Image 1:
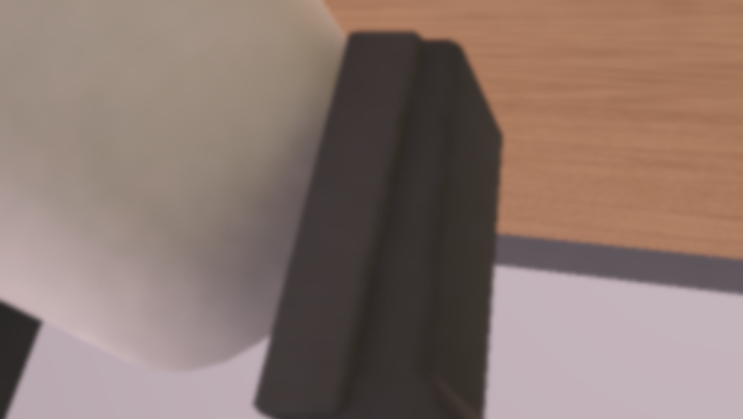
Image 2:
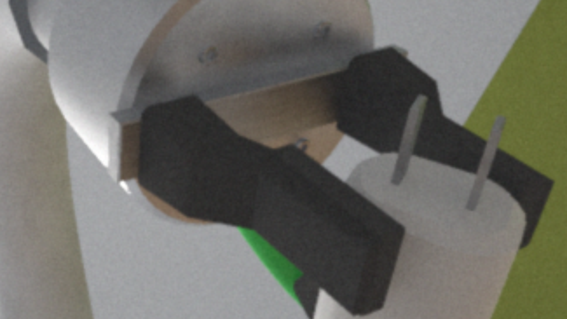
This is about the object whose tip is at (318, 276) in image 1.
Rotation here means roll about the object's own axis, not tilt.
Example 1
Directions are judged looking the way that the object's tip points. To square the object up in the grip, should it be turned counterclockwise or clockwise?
counterclockwise
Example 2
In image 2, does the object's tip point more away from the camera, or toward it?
toward
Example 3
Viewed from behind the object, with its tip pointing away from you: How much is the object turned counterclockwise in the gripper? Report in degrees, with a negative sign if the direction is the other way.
-29.2
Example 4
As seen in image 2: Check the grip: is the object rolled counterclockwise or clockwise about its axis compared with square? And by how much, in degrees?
29.2° counterclockwise
